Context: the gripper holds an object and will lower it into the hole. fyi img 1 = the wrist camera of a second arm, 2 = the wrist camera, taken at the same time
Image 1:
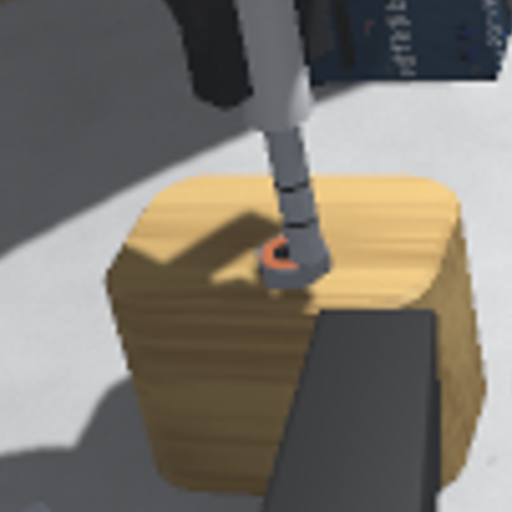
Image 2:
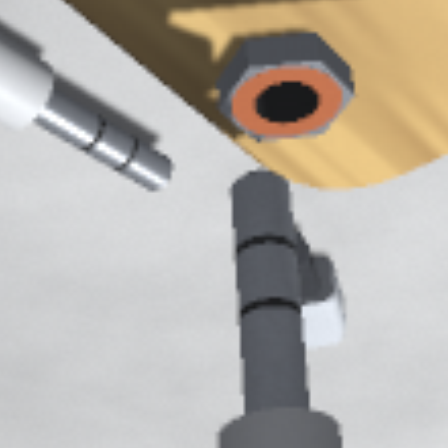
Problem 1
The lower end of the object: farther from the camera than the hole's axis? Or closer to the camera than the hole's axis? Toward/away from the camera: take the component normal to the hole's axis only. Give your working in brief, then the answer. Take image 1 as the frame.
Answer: Image 1: leading end at (308, 260), hole at (292, 251)
Image 2: leading end at (259, 181), hole at (287, 102)
Let g be the gap along the axis, d the offset away from image 1's camera, and s the offset to the right in image 1
s ≈ 2.5 mm
In image 1 it looks -2.2 mm out along the axis: 0.84 g + 0.54 d = -2.2
In image 2 it looks 8.1 mm out along the axis: 0.78 g - 0.48 d + 0.39 s = 8.1
Solving: g = 3.4 mm, d = -9.3 mm
Answer: Closer

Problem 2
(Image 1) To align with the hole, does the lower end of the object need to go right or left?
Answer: Left

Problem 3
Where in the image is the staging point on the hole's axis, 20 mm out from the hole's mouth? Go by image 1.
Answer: (273, 157)

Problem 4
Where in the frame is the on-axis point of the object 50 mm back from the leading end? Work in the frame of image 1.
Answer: (258, 8)

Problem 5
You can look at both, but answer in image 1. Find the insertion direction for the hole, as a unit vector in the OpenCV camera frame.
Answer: [0.11, 0.85, 0.52]

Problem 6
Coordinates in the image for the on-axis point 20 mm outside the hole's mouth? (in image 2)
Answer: (305, 264)

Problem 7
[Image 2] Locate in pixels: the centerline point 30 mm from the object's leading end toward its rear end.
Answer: (278, 434)

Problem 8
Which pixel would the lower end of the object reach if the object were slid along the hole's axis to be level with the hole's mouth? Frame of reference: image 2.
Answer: (257, 156)

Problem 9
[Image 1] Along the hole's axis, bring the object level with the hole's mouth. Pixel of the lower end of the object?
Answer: (311, 276)

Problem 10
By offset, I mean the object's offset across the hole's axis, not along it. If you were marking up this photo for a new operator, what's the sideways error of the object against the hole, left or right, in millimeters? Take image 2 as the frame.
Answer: Left, 3.8 mm

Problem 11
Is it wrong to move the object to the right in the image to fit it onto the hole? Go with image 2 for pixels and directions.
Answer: No
